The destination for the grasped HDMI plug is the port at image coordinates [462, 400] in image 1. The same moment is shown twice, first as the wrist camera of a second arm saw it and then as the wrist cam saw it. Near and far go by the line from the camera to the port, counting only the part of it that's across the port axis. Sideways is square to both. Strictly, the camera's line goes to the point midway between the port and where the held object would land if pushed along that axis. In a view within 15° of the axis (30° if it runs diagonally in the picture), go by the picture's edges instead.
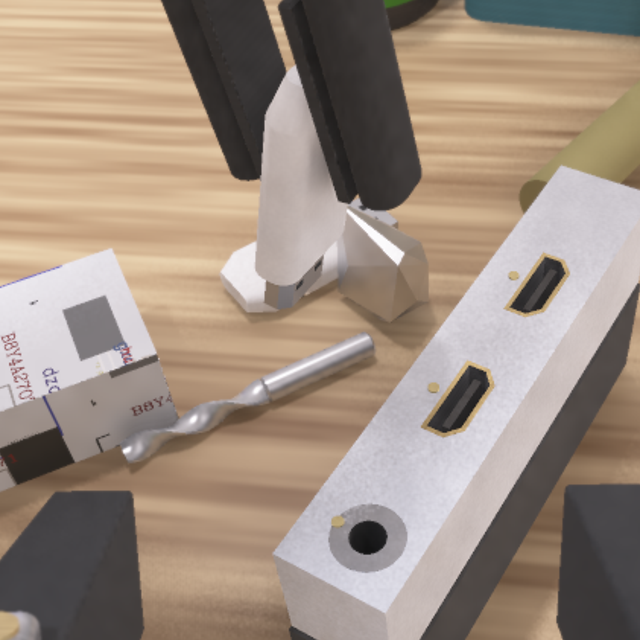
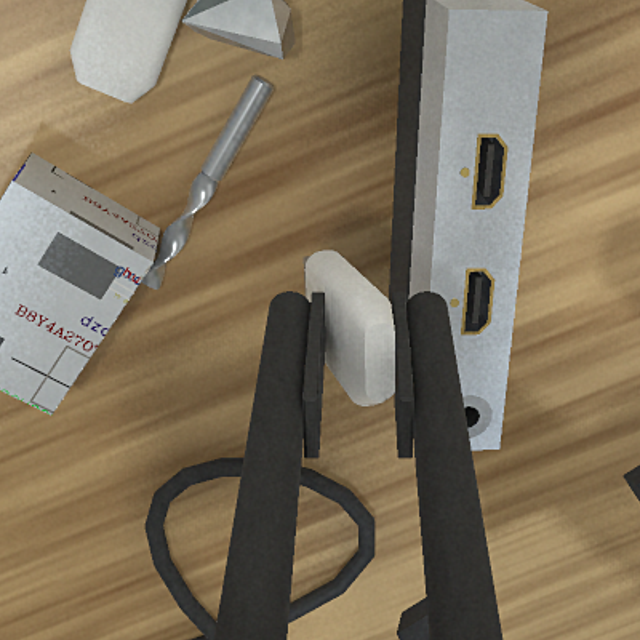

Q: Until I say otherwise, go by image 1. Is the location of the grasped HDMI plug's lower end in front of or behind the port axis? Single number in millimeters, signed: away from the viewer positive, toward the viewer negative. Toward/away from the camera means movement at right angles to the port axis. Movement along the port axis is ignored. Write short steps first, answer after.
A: Image 1: tip at (296, 286), port at (462, 400)
Image 2: tip at (314, 287), port at (478, 301)
Let g be the gap along the axis, d the offset away from image 1's camera, and s the offset to the right in image 1
s ≈ -26.5 mm
In image 1 it looks 20.1 mm out along the axis: 0.62 g + 0.78 d + 0.1 s = 20.1
In image 2 it looks -19.6 mm out along the axis: 0.47 g - 0.88 d - 0.06 s = -19.6
Solving: g = 3.8 mm, d = 26.1 mm
Answer: +26.1
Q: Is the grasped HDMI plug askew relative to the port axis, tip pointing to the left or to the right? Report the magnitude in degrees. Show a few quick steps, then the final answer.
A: Tip at (296, 286)
30 mm back along its center line: (311, 150)
If it were straight, that would be at (272, 151)
The difference has a component of 38.2 px to the right
At about 6.4 px/mm, that's 38.2 / 6.4 = 6.0 mm
Its tail end leans asin(6.0 / 30) = 12° that way, so its tip points to the left
Answer: Left, 12 deg
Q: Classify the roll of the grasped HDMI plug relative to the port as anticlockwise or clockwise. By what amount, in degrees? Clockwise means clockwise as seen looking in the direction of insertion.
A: Anticlockwise, 2 deg
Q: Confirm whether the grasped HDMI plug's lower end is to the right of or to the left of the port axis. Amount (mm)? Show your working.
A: Tip at (296, 286), port at (462, 400)
Gap along the axis ≈ 3.9 mm
Pushed straight in, it lands at (298, 301)
Its miss has a component of 153.3 px to the left
Scale that way ≈ 5.79 px/mm
Offset = 153.3 / 5.79 = 26.5 mm
Answer: Left, 26.5 mm
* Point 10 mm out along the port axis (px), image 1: (462, 361)
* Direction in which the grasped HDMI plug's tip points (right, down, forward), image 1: [-0.14, 0.65, 0.75]
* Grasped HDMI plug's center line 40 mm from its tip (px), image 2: (370, 351)
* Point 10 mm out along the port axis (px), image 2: (489, 321)
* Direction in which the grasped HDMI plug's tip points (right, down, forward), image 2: [-0.28, -0.31, 0.91]
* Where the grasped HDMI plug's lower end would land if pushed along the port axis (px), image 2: (313, 280)
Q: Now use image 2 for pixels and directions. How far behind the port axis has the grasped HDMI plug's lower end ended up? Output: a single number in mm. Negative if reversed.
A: -19.5
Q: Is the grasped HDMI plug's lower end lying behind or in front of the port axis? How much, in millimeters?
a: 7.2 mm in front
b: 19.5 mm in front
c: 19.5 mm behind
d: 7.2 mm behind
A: b
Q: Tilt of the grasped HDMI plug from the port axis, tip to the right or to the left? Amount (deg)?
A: Left, 11 deg
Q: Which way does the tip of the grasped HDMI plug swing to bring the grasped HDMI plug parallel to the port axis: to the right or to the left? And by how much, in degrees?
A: Right, 11 deg
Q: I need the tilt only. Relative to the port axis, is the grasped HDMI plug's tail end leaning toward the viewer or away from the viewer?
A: Toward
